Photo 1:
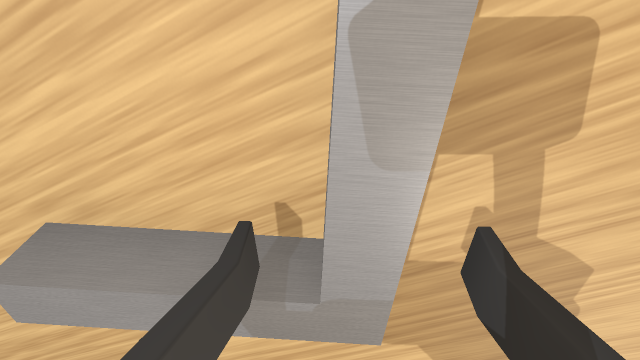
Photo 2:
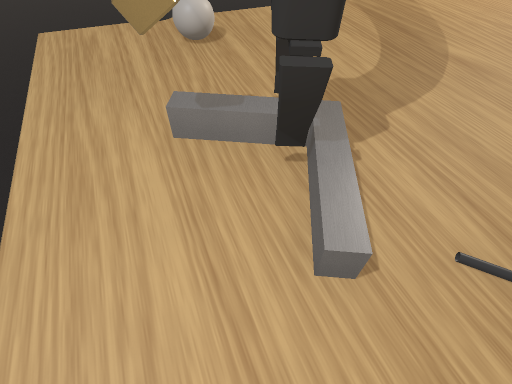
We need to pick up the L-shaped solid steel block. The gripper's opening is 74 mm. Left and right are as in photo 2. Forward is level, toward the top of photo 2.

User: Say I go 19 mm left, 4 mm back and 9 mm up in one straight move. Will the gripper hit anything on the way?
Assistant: No
